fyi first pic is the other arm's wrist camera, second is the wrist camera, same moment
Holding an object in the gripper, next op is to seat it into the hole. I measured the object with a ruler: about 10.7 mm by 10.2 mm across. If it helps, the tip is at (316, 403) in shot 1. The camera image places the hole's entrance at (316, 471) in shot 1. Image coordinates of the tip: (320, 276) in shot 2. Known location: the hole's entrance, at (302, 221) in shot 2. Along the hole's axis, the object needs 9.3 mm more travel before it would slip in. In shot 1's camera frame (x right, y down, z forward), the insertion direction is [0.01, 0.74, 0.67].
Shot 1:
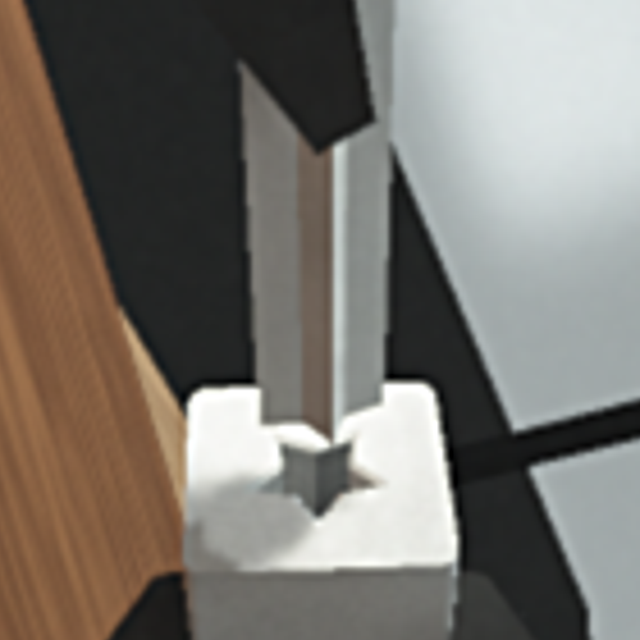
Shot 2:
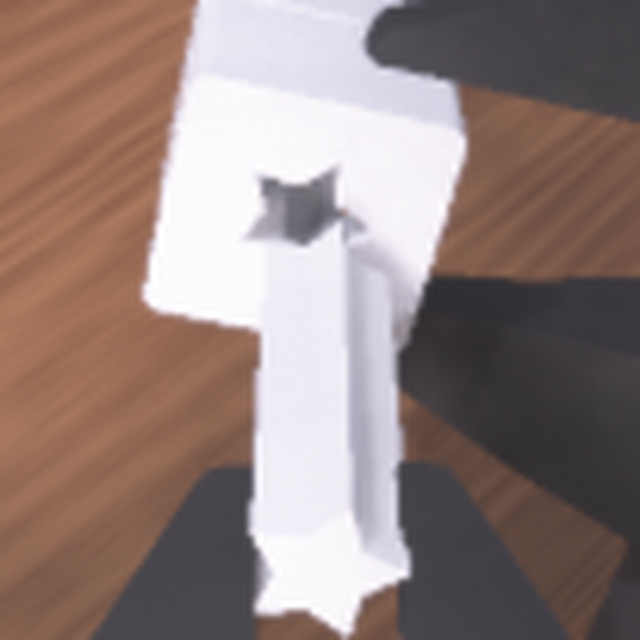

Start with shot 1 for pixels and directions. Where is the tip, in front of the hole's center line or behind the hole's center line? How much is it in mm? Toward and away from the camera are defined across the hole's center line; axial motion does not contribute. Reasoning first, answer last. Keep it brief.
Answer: Shot 1: tip at (316, 403), hole at (316, 471)
Shot 2: tip at (320, 276), hole at (302, 221)
Let g be the gap along the axis, d the offset away from shot 1's camera, and s the offset to the right in shot 1
s ≈ 0.1 mm
In shot 1 it looks 5.7 mm out along the axis: 0.73 g + 0.68 d = 5.7
In shot 2 it looks 1.6 mm across the axis (right is positive): -0.97 d + 0.24 s = 1.6
Solving: g = 9.3 mm, d = -1.6 mm
Answer: in front, 1.6 mm
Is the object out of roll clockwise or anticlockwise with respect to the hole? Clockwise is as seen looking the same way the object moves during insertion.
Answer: anticlockwise
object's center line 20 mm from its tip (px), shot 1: (313, 196)
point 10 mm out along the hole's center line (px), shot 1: (315, 384)
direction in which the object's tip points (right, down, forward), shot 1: [0.01, 0.74, 0.67]
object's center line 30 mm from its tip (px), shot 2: (322, 489)
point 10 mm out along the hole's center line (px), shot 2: (301, 277)
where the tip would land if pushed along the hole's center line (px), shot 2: (320, 224)
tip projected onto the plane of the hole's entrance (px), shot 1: (317, 483)
